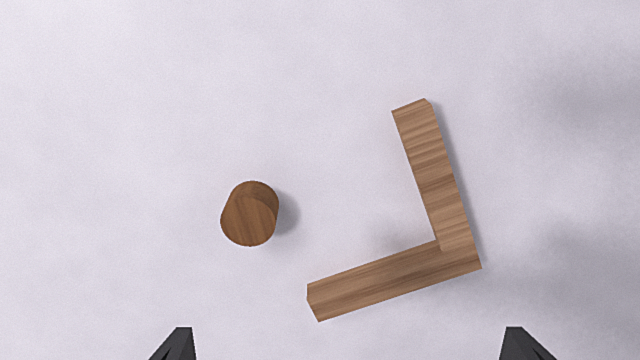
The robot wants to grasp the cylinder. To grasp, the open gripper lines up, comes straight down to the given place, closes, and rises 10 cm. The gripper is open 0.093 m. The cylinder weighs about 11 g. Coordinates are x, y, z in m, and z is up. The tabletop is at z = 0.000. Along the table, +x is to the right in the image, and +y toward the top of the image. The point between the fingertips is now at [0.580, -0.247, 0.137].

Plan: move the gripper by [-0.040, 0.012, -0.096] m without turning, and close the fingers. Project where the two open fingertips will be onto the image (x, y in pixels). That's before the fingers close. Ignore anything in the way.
[162, 185] and [347, 185]

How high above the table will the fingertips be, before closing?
0.041 m

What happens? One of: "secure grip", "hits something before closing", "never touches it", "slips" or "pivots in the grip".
never touches it
